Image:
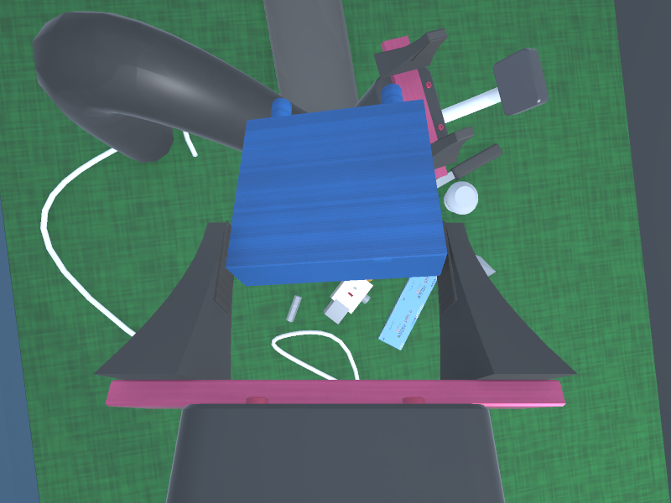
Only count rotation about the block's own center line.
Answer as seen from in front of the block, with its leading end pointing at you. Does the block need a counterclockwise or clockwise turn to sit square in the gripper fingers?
Counterclockwise
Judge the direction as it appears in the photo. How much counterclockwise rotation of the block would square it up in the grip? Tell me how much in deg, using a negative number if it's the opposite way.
-8.5
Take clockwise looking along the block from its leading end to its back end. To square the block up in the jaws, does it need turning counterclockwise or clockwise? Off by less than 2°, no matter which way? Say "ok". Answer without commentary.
Counterclockwise
